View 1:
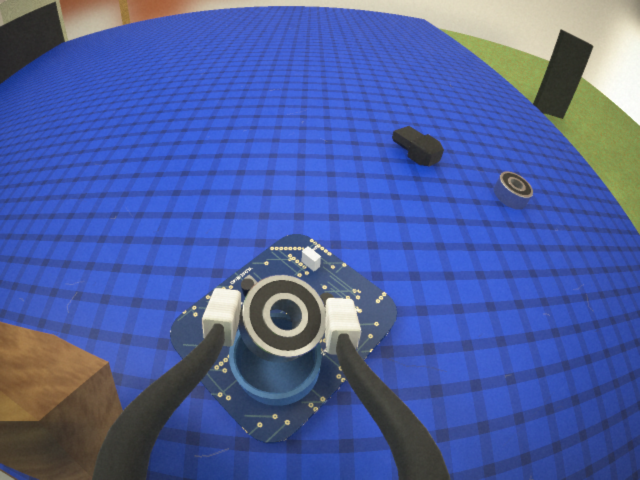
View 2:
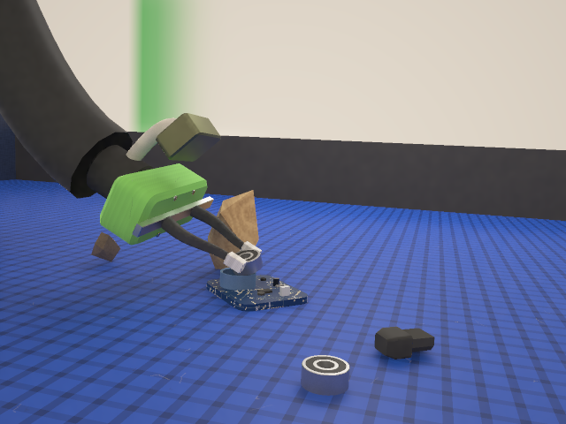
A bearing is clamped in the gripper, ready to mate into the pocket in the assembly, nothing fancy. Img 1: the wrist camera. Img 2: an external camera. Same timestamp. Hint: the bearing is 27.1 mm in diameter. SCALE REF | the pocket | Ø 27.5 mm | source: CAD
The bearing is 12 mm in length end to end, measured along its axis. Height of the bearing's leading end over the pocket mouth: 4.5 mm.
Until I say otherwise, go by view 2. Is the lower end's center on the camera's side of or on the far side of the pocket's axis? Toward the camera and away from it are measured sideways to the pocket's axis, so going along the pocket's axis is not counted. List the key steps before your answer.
View 2: lower end at [247, 267], pocket at [238, 271]
View 1: lower end at [277, 323], pocket at [274, 353]
Let g be the gap along the axis, d the offset away from view 2's camera, and s the offset to the right in view 2
s ≈ 8.5 mm
In view 2 it looks 3.4 mm out along the axis: 0.97 g + 0.24 d = 3.4
In view 1 it looks 3.1 mm across the axis (right is positive): -0.99 d - 0.1 s = 3.1
Solving: g = 4.5 mm, d = -4.0 mm
Answer: camera's side
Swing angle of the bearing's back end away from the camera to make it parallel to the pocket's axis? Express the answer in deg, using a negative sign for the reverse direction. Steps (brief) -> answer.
If it were straight, the bearing would be seen about 76° from end-on
It's seen about 64° from end-on
Its back end leans 76 - 64 = 12° towards the camera, so its lower end points away from the camera
Answer: 12
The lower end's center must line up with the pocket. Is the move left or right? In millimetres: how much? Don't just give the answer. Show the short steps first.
Lower end at [247, 267], pocket at [238, 271]
Gap along the axis ≈ 4.5 mm
Pushed straight in, it lands at [247, 272]
Its miss has a component of 9.7 px right
Scale that way ≈ 1.13 px/mm
Offset = 9.7 / 1.13 = 8.6 mm
Answer: left, 8.6 mm
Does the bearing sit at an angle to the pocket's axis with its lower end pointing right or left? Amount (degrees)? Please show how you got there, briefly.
Lower end at [247, 267]
10 mm back along its center line: [245, 257]
If it were straight, that would be at [248, 256]
The difference has a component of 2.8 px left
At about 1.14 px/mm, that's 2.8 / 1.14 = 2.5 mm
Its back end leans asin(2.5 / 10) = 14° that way, so its lower end points right
Answer: right, 14°
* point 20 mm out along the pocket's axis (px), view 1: [270, 330]
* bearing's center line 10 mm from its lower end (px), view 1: [284, 315]
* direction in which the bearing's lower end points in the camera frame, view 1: [-0.34, 0.48, 0.81]
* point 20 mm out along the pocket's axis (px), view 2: [238, 249]
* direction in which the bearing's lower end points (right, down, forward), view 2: [0.19, 0.92, 0.36]
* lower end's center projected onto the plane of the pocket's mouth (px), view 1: [278, 329]
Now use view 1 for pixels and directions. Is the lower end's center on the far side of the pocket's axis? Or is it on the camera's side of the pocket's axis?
far side
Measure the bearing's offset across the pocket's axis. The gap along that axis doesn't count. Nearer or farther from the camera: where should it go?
nearer
